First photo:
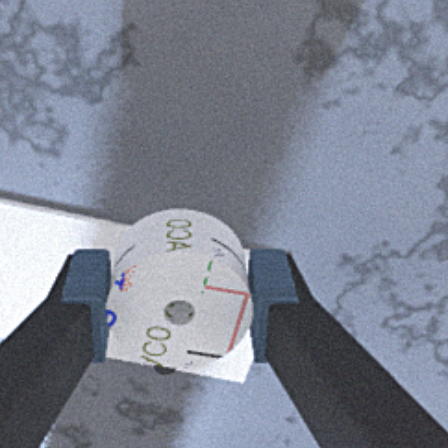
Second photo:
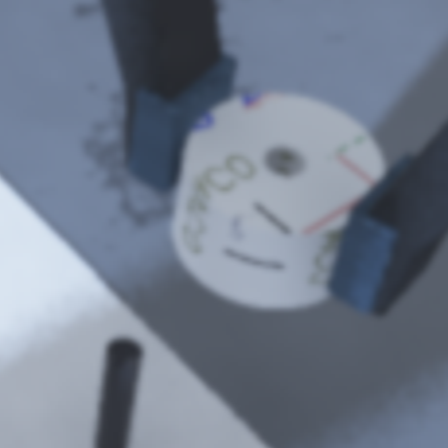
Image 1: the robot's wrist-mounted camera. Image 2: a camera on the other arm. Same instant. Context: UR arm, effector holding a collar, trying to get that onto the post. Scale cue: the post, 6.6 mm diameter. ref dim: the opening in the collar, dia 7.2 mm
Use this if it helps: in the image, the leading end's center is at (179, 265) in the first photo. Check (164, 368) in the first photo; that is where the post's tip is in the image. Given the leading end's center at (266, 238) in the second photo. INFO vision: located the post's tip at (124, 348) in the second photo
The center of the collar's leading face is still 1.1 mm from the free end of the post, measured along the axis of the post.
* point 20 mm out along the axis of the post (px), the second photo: (136, 268)
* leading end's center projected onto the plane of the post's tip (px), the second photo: (265, 242)

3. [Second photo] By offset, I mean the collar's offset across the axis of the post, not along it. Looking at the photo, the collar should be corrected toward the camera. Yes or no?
Yes

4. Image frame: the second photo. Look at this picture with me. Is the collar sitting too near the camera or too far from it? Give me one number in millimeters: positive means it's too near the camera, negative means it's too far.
-30 mm
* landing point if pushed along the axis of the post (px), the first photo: (179, 262)

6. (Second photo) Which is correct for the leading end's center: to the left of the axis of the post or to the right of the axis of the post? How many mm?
20 mm right

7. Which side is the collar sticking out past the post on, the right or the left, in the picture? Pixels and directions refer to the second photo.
right
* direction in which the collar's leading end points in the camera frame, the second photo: [-0.03, 0.58, 0.81]
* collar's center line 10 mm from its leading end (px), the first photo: (179, 289)
